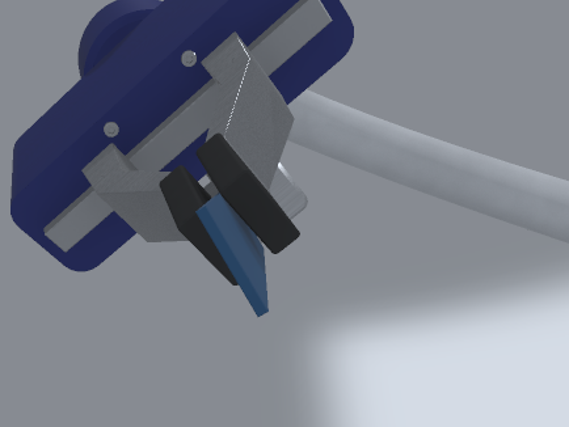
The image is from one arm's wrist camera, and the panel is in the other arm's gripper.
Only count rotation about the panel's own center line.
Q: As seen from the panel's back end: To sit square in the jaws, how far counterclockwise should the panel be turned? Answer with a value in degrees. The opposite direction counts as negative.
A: -9
